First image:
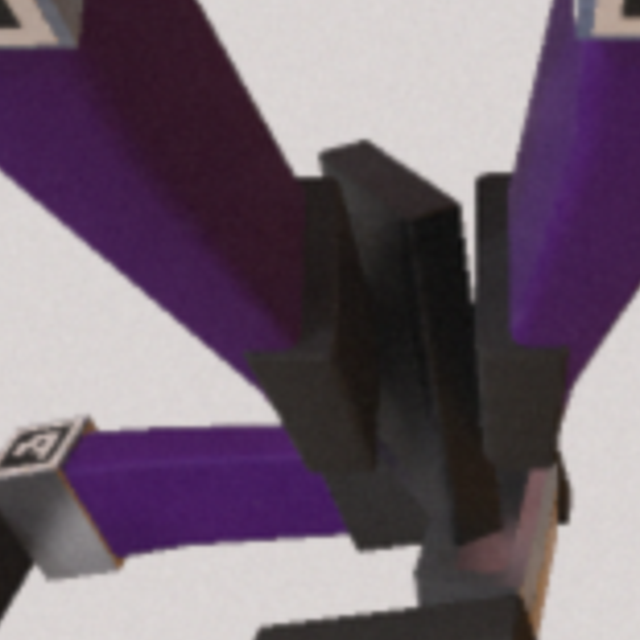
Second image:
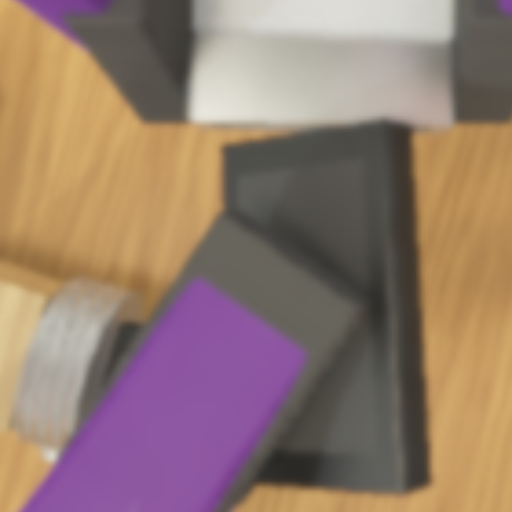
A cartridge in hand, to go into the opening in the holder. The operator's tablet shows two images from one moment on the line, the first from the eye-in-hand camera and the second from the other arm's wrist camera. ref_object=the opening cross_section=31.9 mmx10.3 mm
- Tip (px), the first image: [437, 489]
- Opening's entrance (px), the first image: [489, 496]
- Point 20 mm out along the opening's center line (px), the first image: [482, 384]
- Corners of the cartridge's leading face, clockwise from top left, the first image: [375, 453], [419, 437], [505, 530], [457, 549]
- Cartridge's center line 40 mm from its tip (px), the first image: [394, 234]
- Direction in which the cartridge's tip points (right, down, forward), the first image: [0.10, 0.80, 0.60]
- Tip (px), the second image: [313, 133]
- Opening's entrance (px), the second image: [322, 127]
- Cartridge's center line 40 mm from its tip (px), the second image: [326, 427]
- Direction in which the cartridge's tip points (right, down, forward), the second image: [-0.05, -0.99, 0.10]
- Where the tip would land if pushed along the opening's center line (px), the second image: [313, 122]
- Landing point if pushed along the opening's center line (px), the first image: [438, 497]
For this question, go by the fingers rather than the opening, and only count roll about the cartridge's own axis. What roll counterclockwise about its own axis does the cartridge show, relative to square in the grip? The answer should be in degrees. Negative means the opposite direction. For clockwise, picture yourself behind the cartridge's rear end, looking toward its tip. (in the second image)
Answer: 27
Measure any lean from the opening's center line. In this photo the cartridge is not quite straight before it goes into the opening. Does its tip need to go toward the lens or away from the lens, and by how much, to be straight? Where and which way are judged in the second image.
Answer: Toward the lens, 4°
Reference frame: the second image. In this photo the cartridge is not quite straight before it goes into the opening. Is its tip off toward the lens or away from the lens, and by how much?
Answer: Away from the lens, 4°
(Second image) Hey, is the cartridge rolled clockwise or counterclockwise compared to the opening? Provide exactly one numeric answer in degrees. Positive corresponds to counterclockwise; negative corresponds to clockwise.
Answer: 37
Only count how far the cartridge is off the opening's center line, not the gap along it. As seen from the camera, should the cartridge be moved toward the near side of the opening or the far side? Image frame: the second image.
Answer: far
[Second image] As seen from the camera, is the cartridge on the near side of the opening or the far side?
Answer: near
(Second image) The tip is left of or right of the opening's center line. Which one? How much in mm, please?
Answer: Left, 1 mm
